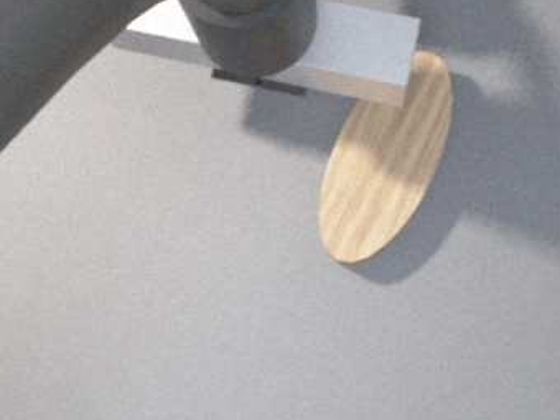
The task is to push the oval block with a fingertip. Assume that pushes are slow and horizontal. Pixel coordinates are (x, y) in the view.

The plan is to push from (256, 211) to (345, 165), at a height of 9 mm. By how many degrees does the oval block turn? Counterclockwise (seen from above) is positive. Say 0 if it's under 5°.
0
